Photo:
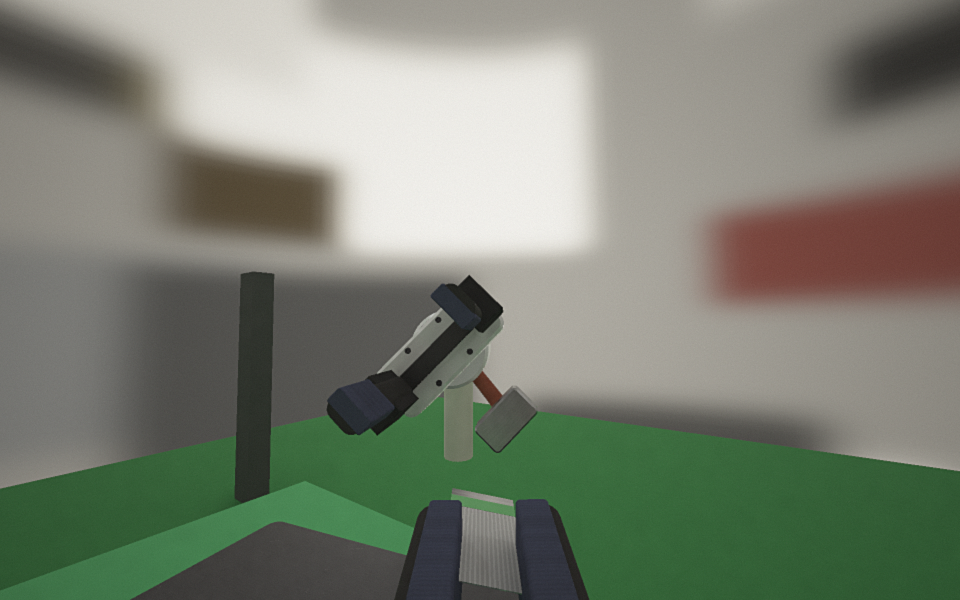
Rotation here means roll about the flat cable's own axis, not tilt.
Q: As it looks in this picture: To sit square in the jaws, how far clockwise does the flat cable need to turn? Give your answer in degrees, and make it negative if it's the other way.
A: -12.1
